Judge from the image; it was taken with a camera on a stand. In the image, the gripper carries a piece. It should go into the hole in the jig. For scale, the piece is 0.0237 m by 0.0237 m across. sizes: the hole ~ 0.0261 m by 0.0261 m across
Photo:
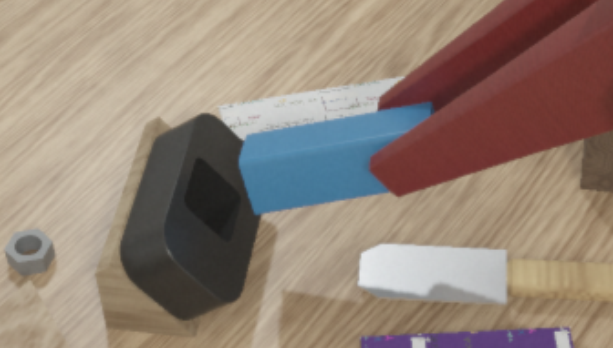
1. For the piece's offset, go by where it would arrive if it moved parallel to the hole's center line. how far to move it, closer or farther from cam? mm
closer, 4.9 mm
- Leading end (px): (251,174)
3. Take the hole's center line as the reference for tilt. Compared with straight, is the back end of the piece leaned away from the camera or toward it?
Away from the camera
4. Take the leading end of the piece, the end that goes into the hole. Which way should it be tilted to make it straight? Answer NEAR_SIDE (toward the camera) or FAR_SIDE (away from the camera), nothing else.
FAR_SIDE
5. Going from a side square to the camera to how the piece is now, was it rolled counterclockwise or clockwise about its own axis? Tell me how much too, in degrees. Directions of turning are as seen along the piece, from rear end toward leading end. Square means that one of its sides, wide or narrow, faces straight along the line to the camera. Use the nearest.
27° counterclockwise
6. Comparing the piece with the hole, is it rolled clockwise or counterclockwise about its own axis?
Clockwise
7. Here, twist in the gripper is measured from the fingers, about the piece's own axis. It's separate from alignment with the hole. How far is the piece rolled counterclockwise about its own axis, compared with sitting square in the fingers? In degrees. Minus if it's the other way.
-12
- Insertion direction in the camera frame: [-0.80, 0.32, 0.50]
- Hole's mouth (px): (213,199)
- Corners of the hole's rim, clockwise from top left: (197,153), (242,195), (229,245), (182,203)
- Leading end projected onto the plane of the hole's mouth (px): (217,190)
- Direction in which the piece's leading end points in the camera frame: [-0.98, 0.16, 0.15]
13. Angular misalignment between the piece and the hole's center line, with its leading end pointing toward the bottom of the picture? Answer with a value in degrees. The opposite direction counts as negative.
-15
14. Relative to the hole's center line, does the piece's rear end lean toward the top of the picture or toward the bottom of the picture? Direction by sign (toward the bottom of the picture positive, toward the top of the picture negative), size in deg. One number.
+15
